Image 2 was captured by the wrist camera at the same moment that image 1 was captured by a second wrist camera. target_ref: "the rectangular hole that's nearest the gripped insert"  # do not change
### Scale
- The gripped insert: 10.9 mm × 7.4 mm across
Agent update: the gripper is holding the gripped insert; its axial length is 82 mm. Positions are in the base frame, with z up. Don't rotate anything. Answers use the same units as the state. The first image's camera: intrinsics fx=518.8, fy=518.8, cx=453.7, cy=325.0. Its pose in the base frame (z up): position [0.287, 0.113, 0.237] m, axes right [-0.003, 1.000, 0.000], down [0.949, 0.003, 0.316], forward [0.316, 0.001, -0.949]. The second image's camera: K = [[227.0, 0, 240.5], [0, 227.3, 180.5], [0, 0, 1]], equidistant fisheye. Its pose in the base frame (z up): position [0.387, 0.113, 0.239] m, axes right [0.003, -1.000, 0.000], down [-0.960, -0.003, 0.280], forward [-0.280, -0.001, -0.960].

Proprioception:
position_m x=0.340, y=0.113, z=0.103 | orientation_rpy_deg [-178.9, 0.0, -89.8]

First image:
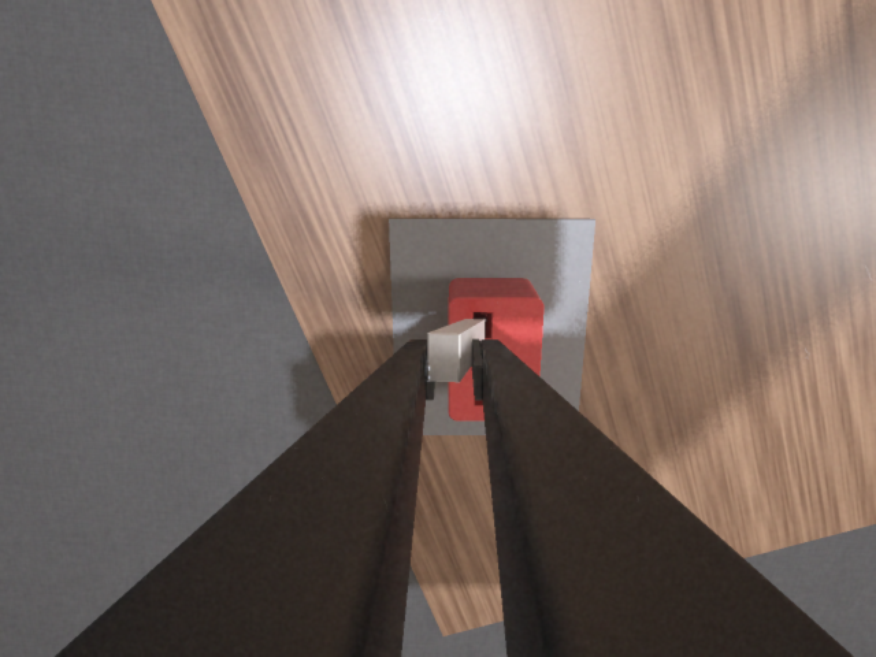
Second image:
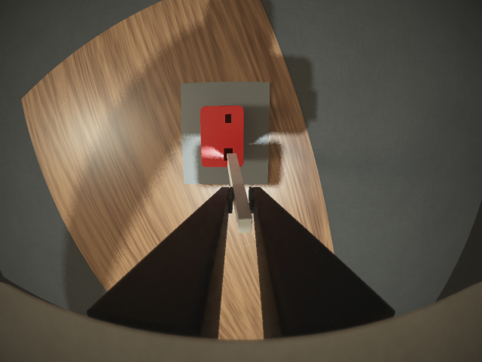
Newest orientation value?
[-178.9, 0.0, -89.8]
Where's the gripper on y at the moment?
0.113
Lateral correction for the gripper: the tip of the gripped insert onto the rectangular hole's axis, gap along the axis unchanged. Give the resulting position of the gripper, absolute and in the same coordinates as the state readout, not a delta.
x=0.342, y=0.116, z=0.103
